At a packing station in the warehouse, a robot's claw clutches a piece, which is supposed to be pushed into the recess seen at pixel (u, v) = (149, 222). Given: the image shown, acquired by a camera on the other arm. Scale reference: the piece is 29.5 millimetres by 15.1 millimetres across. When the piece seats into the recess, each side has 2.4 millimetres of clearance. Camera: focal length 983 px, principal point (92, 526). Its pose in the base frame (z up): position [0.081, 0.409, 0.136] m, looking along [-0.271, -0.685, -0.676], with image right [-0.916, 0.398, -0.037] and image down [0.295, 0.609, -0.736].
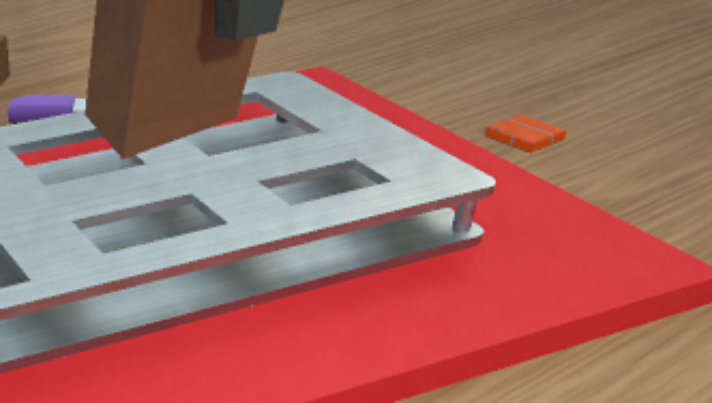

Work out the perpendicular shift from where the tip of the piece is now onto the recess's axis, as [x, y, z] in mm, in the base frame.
[-6.0, -17.9, 0.0]
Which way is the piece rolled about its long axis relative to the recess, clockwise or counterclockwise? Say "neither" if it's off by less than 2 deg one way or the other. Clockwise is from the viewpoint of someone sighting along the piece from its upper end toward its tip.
counterclockwise
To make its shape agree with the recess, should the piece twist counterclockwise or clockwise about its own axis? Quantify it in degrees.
clockwise, 9 deg
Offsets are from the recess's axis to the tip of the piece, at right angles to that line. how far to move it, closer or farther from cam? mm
farther, 19 mm
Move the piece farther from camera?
Yes
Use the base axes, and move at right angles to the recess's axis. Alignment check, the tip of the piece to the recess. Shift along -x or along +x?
-x
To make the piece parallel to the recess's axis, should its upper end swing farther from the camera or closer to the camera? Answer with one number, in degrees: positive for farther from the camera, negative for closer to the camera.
18
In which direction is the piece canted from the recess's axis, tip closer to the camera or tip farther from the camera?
farther
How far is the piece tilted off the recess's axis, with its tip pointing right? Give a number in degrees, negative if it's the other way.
-8
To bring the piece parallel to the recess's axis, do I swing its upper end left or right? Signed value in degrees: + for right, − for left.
-8
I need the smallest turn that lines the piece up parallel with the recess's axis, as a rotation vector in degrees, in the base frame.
[20, 0, 0]
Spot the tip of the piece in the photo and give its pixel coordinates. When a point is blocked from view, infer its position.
(161, 118)
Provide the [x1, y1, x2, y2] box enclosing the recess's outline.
[71, 193, 229, 254]
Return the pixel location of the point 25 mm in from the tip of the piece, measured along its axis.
(181, 9)
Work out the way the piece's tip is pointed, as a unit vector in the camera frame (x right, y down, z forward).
[-0.09, 0.48, 0.87]
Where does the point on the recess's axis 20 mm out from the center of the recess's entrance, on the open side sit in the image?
(149, 142)
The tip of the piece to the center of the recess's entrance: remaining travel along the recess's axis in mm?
33 mm
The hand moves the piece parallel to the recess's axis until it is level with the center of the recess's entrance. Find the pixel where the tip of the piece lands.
(159, 257)
